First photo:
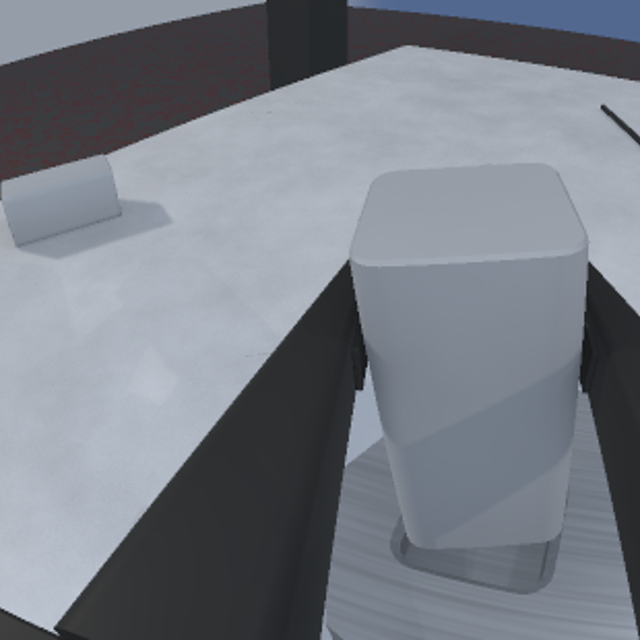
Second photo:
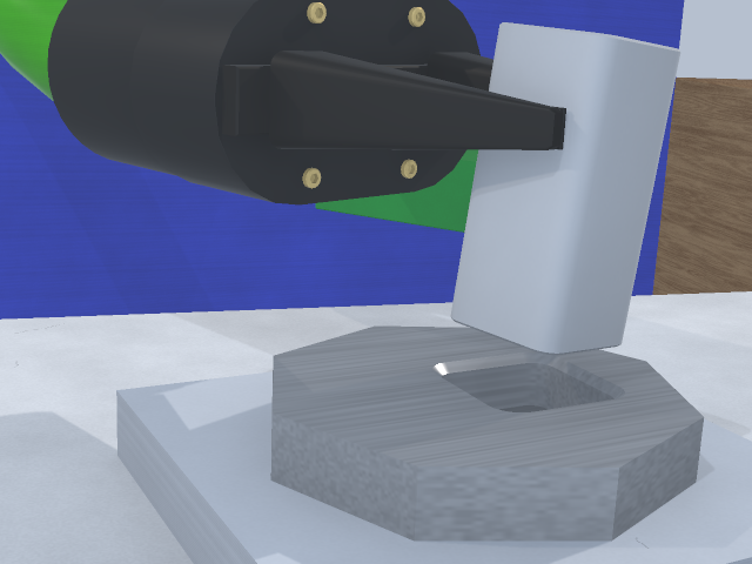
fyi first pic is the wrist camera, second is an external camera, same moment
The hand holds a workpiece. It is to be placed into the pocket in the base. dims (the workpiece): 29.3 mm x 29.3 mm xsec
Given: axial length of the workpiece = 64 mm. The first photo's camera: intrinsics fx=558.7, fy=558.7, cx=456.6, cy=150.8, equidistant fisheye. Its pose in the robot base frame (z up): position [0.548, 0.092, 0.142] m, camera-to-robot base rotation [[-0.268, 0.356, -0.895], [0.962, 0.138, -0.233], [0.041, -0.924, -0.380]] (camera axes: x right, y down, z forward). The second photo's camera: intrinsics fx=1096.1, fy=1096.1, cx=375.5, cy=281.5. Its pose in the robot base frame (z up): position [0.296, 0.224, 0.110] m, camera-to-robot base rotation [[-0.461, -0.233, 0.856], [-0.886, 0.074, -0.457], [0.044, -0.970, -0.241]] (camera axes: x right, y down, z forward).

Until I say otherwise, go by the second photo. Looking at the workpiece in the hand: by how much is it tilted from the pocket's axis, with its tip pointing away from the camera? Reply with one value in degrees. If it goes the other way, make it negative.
-3
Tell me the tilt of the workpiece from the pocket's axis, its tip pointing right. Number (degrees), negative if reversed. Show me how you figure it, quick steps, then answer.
Tip at (535, 332)
50 mm back along its center line: (577, 104)
If it were straight, that would be at (554, 102)
The difference has a component of 23.6 px right
At about 4.84 px/mm, that's 23.6 / 4.84 = 4.9 mm
Its tail end leans asin(4.9 / 50) = 6° that way, so its tip points left
=> -6
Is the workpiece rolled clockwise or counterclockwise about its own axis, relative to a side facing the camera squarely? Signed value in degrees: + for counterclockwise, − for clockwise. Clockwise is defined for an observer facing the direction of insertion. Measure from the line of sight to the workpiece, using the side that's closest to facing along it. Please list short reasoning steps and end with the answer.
Across its tip, its midline runs from (487, 314) to (588, 350)
Square to the camera, that would run from (472, 320) to (600, 344)
So it's rolled about 35° clockwise
=> -35
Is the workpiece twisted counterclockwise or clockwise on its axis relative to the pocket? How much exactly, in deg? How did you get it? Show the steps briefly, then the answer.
Across its tip, its midline runs from (487, 314) to (588, 350)
Matched to the pocket, that would run from (499, 314) to (575, 351)
So it's rolled about 16° counterclockwise
=> Counterclockwise, 16 deg
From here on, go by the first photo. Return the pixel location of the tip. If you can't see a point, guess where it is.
(482, 488)
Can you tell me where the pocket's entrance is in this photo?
(484, 516)
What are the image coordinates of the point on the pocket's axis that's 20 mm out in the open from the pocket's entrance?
(491, 465)
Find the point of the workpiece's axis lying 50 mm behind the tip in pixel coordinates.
(471, 289)
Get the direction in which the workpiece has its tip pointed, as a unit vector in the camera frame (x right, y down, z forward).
[0.06, 0.94, 0.34]
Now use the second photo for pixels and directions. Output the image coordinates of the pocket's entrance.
(526, 380)
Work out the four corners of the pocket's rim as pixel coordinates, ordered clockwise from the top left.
(433, 367), (542, 353), (624, 393), (508, 411)
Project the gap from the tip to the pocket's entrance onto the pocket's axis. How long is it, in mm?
11.0 mm
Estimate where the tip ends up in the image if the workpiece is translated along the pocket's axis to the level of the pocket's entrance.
(531, 379)
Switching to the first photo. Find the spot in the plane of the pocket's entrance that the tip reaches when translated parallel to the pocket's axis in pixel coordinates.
(478, 514)
